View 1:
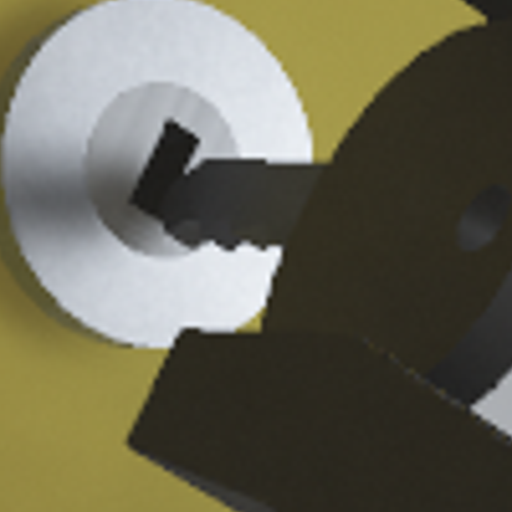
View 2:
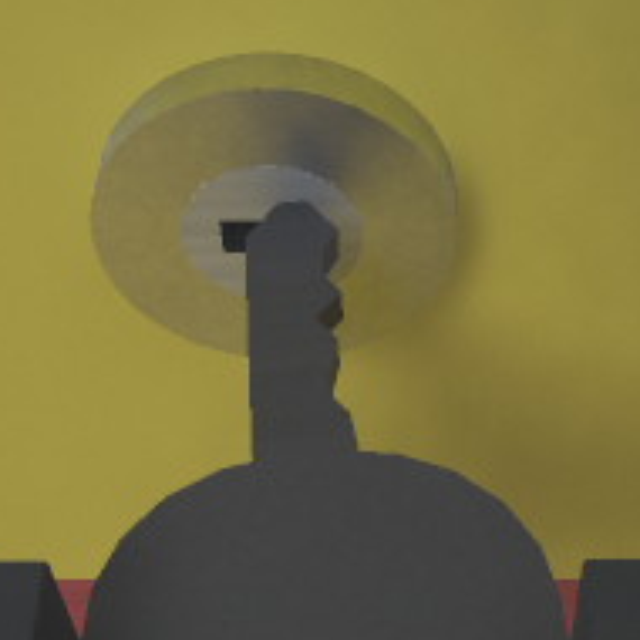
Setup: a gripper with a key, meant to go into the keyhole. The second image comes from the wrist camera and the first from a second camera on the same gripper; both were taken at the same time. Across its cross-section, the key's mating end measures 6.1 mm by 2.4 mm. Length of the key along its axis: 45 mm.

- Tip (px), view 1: (179, 204)
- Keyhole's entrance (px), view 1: (164, 170)
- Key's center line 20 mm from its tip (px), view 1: (317, 216)
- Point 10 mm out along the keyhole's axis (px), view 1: (237, 159)
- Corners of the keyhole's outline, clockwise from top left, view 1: (167, 117), (200, 139), (161, 222), (127, 201)
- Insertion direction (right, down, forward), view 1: [-0.28, -0.04, 0.96]
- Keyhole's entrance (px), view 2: (271, 235)
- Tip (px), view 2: (293, 215)
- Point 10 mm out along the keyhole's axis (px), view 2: (259, 345)
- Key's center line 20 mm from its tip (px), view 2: (308, 456)
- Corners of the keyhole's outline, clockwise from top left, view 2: (219, 220), (320, 218), (323, 250), (224, 252)
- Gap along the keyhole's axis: 0.3 mm
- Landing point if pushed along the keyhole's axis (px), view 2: (293, 212)
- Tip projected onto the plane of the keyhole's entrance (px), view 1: (177, 205)

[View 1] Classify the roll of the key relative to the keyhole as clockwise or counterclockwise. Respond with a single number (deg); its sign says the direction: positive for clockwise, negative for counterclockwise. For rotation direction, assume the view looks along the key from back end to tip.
0

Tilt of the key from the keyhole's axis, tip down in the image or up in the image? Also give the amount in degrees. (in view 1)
4 degrees up

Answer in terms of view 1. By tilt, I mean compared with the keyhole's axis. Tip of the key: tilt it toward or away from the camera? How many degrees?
Toward, 4°

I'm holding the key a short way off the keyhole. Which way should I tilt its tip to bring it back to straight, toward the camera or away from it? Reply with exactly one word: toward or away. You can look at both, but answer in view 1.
toward

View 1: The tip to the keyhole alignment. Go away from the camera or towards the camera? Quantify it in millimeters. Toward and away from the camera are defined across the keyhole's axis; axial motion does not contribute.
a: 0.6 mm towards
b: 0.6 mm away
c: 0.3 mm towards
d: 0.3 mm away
a

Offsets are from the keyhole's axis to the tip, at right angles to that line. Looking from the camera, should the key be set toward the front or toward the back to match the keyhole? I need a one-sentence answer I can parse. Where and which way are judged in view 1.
It should be set toward the front.

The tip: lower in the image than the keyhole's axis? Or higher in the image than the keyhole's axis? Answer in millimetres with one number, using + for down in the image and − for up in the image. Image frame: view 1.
2.5

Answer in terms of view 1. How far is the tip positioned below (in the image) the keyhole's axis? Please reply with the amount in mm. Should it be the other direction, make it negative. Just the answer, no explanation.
2.5
